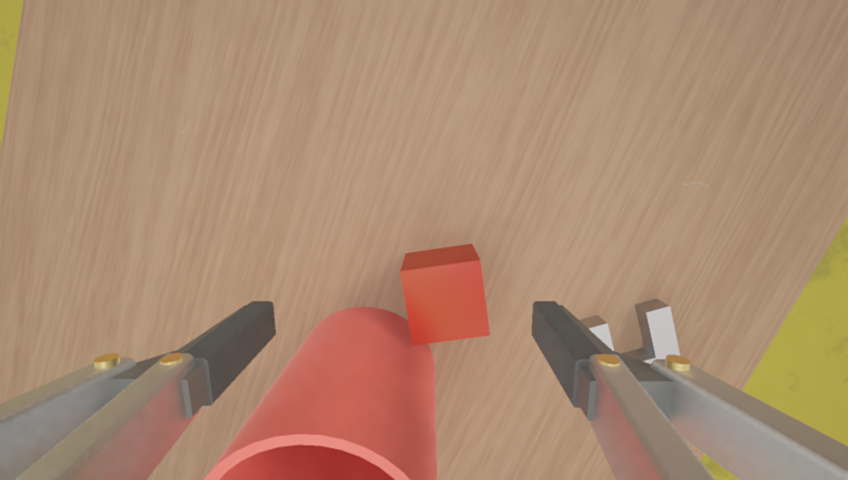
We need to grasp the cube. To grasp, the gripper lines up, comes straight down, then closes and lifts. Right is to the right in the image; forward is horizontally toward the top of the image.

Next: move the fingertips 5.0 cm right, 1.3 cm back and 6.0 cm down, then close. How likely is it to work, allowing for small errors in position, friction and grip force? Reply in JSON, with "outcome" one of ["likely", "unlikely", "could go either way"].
{"outcome": "unlikely"}

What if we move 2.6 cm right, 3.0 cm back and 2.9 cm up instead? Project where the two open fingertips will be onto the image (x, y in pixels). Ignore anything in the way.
(335, 464) and (650, 466)

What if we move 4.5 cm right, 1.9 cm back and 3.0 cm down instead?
(414, 334) and (619, 334)
